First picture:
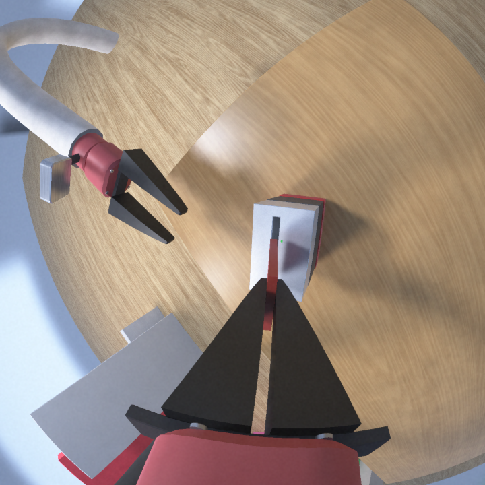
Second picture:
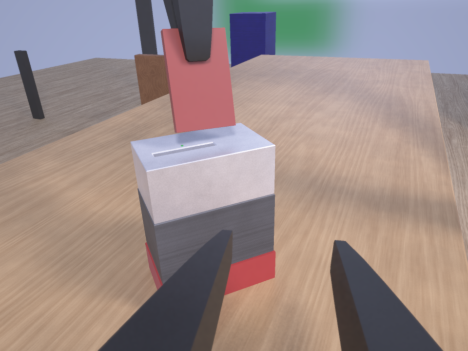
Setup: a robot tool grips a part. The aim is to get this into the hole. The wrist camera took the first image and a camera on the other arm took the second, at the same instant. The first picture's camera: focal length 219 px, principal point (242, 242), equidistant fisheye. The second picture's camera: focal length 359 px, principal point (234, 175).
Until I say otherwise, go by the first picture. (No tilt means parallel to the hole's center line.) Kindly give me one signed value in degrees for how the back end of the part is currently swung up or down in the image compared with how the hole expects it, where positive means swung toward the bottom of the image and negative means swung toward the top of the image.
+3°
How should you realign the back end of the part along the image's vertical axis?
Tilt it up
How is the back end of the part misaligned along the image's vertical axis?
Tilted down
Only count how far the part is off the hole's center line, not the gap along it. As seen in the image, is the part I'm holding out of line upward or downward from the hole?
downward
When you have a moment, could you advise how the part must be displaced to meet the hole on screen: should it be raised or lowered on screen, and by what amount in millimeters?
Raised, 17 mm
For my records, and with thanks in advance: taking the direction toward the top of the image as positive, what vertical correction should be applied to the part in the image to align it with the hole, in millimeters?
+17 mm
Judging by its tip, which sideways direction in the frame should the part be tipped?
Right
